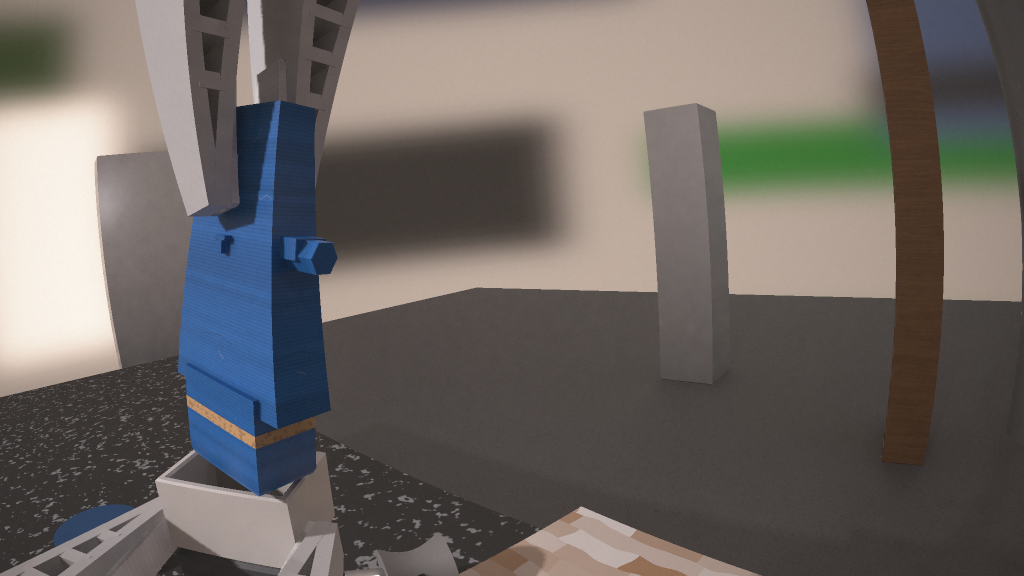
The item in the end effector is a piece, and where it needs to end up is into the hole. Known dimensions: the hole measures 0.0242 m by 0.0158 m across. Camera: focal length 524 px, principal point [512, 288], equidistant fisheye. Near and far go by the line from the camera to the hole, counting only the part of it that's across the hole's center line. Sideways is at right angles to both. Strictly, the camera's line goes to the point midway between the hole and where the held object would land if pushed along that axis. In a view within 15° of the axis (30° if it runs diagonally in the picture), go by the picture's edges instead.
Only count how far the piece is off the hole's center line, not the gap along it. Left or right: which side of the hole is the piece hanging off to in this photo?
right
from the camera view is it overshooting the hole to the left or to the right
to the right
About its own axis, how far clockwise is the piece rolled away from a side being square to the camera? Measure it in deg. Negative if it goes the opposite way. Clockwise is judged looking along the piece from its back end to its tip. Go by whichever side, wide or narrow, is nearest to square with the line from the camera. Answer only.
-35
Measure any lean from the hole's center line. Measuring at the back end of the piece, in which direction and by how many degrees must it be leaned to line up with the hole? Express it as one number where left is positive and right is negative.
+6°
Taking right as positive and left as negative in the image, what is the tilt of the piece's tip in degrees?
-6°
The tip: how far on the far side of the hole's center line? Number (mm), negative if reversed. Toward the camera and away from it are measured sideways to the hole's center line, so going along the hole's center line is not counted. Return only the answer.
-3.8
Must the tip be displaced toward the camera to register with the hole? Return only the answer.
No
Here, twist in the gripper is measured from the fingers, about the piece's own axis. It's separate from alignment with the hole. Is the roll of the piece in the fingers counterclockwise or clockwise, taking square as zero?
Counterclockwise
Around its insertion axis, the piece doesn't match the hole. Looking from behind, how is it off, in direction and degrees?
Clockwise by 26°
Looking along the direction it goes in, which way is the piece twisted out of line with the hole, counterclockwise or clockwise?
It's twisted 26° clockwise out of line.
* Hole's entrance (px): [240, 466]
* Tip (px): [251, 462]
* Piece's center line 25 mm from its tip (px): [246, 326]
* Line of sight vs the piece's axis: 62°
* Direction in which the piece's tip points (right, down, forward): [-0.11, 0.98, 0.14]
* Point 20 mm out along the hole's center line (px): [223, 363]
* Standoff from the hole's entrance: 2.3 mm
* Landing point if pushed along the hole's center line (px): [253, 473]
